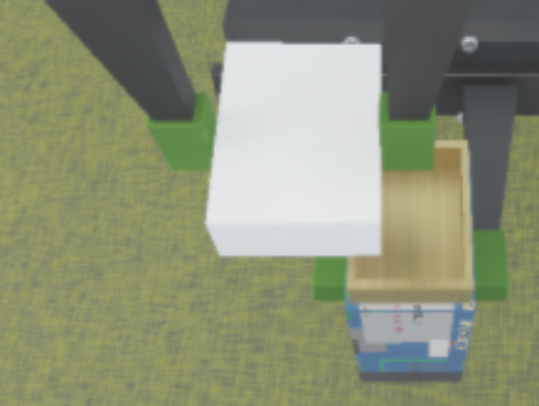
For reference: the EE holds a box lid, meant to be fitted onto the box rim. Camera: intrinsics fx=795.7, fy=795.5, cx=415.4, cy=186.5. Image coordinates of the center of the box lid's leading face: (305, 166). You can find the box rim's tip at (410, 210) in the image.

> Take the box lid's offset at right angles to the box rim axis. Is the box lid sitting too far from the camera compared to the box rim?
Yes
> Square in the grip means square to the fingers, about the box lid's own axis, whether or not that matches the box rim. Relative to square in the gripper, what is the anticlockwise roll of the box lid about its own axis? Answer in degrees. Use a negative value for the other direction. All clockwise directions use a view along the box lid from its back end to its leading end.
1
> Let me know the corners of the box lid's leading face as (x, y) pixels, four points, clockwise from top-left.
(238, 85), (380, 86), (380, 255), (220, 256)
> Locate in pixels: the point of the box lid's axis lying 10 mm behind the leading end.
(300, 139)
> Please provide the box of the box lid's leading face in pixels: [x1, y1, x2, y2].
[220, 85, 380, 256]
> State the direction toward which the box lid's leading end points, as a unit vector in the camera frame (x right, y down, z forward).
[-0.04, 0.48, 0.87]
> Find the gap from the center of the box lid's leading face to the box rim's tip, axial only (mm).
8 mm
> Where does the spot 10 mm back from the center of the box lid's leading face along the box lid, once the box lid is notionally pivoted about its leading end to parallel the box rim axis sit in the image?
(299, 140)
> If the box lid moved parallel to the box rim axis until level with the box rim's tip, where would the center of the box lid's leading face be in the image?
(309, 184)
